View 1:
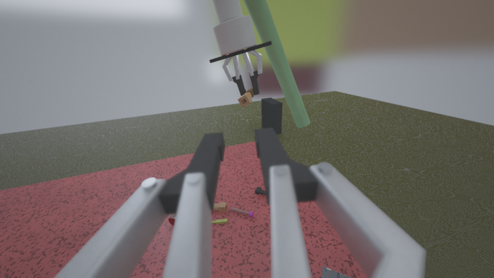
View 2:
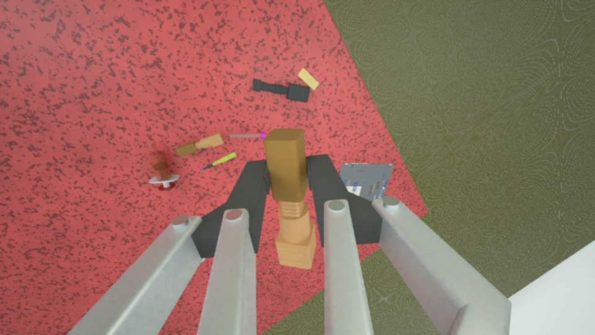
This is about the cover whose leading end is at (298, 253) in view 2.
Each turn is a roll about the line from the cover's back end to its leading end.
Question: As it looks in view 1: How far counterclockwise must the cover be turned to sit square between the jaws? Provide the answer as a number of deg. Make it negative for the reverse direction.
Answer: -16
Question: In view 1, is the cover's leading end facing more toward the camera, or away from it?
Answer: toward
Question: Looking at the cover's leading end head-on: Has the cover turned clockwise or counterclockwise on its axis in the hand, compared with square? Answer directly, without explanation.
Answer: counterclockwise
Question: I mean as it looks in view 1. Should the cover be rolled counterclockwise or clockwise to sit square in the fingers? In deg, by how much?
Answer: 16 degrees clockwise
